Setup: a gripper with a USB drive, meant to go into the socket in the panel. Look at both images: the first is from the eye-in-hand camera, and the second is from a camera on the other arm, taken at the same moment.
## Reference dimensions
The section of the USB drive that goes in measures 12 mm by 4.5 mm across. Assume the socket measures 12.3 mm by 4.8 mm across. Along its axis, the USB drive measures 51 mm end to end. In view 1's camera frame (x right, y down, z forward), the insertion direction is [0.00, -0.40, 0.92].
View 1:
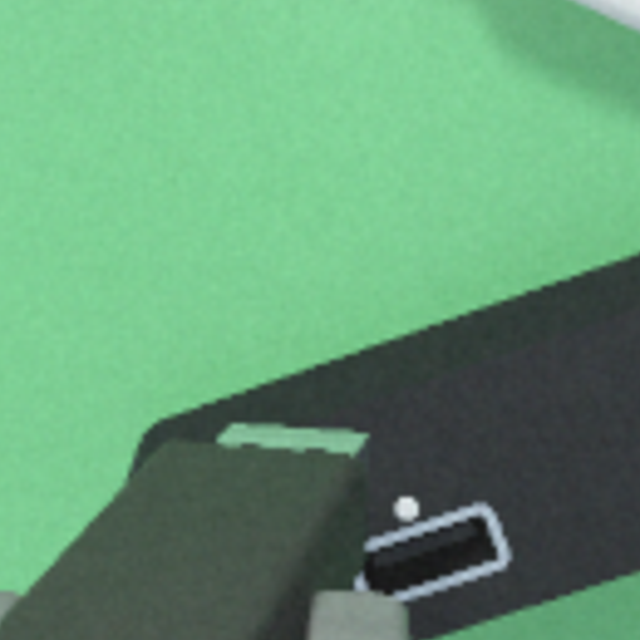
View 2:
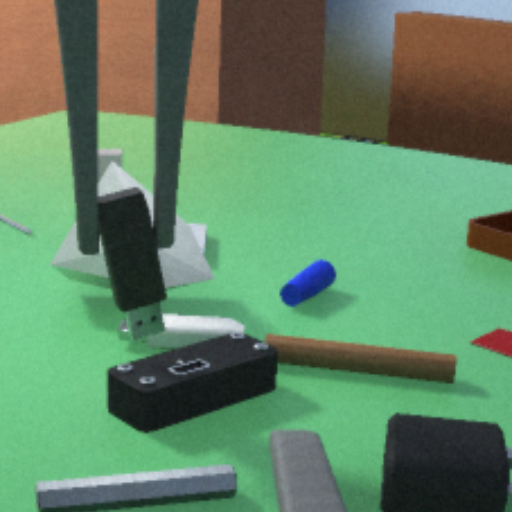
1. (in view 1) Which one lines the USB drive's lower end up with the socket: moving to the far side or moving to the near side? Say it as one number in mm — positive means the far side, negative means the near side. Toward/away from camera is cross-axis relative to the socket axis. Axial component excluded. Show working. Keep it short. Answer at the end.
View 1: tip at [300, 452], socket at [427, 557]
View 2: tip at [147, 333], socket at [189, 367]
Let g be the gap along the axis, d the offset away from view 1's camera, and s the offset to the right in view 1
s ≈ -11.3 mm
In view 1 it looks -9.1 mm out along the axis: 0.42 g + 0.91 d + 0.07 s = -9.1
In view 2 it looks 11.3 mm out along the axis: 0.92 g - 0.38 d + 0.11 s = 11.3
Solving: g = 8.3 mm, d = -13.0 mm
So: +13.0
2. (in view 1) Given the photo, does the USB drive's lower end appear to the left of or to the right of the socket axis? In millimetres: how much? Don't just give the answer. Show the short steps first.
Tip at [300, 452], socket at [427, 557]
Gap along the axis ≈ 8.3 mm
Pushed straight in, it lands at [304, 417]
Its miss has a component of 128.0 px left
Scale that way ≈ 11.28 px/mm
Offset = 128.0 / 11.28 = 11.3 mm
So: 11.3 mm left
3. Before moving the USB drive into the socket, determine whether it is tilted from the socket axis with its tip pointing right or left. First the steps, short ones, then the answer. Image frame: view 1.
Tip at [300, 452]
30 mm back along its center line: [195, 597]
If it were straight, that would be at [280, 611]
The difference has a component of 85.3 px left
At about 14.41 px/mm, that's 85.3 / 14.41 = 5.9 mm
Its rear end leans asin(5.9 / 30) = 11° that way, so its tip points right
So: Right
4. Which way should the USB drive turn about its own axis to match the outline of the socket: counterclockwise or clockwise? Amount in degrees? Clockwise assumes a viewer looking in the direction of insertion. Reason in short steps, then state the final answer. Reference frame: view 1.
Across its tip, its midline runs from [230, 447] to [370, 457]
Matched to the socket, that would run from [235, 471] to [366, 434]
So it's rolled about 20° clockwise
So: 20 deg counterclockwise
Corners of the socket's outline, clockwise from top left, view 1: [353, 555], [483, 512], [500, 558], [372, 601]
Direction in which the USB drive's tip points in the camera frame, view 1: [0.20, -0.37, 0.91]
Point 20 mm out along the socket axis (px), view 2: [190, 312]
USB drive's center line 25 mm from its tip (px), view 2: [133, 266]
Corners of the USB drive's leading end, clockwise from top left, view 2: [129, 336], [162, 326], [166, 331], [133, 340]
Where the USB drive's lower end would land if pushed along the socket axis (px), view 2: [147, 356]
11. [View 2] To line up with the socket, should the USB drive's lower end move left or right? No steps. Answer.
Right
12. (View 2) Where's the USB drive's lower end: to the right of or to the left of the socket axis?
Left
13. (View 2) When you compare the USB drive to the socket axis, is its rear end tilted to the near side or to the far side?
Near side
